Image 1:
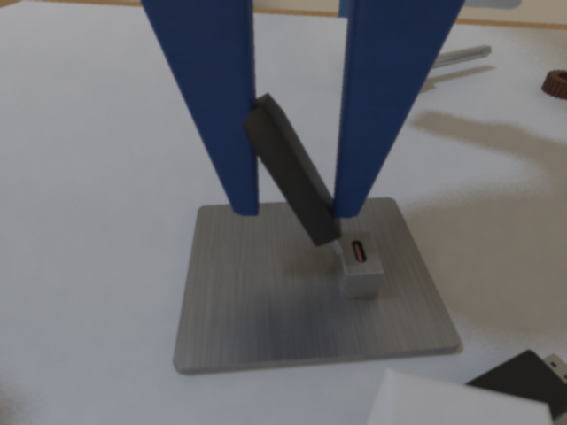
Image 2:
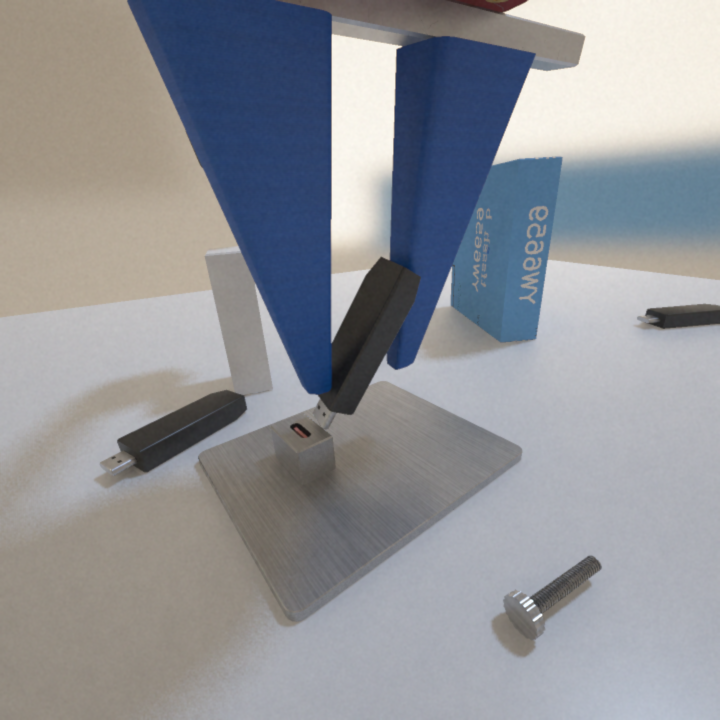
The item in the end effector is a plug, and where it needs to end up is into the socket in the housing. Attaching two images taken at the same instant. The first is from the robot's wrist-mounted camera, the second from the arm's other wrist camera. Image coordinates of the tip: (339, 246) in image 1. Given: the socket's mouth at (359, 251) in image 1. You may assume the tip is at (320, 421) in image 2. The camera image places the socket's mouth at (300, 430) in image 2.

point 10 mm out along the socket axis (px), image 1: (363, 226)
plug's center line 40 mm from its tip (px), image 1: (269, 130)
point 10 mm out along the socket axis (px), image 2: (295, 398)
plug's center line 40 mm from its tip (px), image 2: (386, 292)
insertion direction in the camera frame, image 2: [0.06, 0.91, 0.41]
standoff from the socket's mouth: 1.1 mm
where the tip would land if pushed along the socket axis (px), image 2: (320, 424)
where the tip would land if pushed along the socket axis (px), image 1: (338, 249)
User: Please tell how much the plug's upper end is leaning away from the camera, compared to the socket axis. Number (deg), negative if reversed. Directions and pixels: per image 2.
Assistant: 1.5
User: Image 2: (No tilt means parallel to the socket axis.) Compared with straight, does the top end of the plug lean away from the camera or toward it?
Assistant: away
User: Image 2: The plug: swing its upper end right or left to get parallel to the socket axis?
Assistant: left
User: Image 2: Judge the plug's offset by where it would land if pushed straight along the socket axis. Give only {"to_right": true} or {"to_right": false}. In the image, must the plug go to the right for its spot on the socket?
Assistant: {"to_right": false}
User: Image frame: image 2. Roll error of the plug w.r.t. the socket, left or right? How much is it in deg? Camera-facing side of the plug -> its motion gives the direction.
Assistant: left, 6.1°
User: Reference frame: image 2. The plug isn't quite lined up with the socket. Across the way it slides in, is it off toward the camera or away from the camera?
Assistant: away
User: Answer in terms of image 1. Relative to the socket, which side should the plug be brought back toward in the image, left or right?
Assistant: Right
